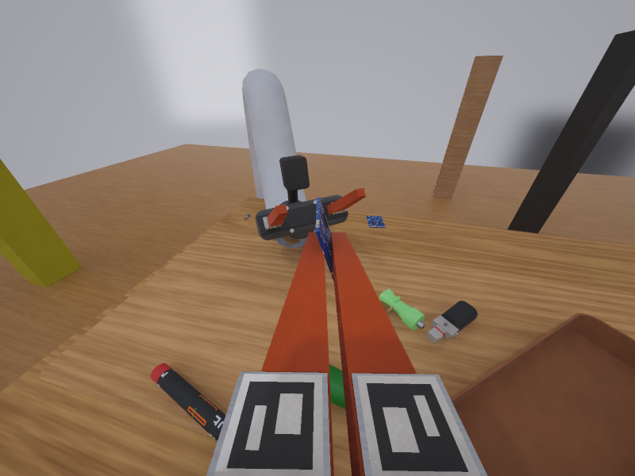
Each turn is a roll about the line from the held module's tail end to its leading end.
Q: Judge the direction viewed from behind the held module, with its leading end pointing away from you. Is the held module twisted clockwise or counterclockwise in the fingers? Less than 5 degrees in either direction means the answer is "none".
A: Counterclockwise
